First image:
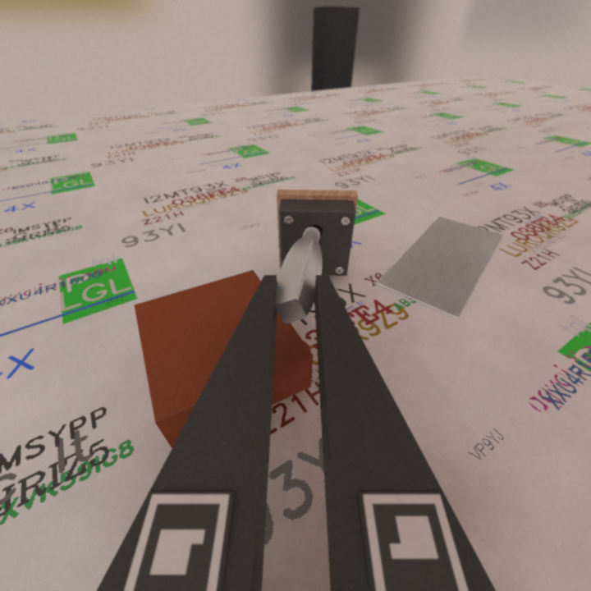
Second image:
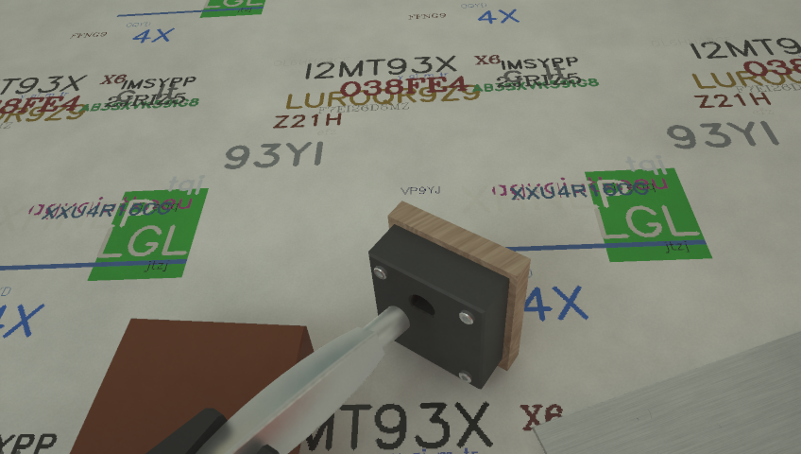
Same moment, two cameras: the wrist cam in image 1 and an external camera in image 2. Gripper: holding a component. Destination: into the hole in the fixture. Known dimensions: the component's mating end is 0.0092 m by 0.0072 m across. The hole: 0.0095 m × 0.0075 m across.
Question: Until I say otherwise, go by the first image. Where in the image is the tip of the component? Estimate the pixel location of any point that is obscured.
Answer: (311, 234)
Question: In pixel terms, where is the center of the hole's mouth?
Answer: (314, 232)
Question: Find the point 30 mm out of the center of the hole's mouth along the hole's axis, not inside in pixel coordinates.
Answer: (315, 261)
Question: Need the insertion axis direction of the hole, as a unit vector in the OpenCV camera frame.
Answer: [0.04, -0.66, 0.75]
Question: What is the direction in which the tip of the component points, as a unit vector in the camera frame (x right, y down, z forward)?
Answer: [0.14, -0.54, 0.83]
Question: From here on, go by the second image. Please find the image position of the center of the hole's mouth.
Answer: (421, 306)
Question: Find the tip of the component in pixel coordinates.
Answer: (399, 317)
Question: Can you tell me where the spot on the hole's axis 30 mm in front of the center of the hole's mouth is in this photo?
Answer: (365, 376)
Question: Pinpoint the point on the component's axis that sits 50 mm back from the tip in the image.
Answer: (274, 422)
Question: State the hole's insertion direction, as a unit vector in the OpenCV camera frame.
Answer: [0.58, -0.62, 0.53]
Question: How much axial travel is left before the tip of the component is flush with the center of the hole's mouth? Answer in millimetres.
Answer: 10 mm
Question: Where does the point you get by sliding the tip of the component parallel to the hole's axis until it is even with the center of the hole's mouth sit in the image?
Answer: (416, 296)
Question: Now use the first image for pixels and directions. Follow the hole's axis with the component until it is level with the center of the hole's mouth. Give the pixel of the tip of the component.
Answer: (311, 226)
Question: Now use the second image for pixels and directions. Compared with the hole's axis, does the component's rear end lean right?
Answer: no
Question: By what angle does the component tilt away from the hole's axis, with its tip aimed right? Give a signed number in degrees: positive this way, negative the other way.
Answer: 9
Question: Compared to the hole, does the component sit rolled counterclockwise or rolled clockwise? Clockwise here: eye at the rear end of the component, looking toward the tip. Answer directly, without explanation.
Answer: counterclockwise
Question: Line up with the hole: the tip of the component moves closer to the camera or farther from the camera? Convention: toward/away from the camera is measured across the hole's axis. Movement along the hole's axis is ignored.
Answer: farther
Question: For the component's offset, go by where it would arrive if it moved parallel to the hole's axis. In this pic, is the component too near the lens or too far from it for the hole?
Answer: Too near
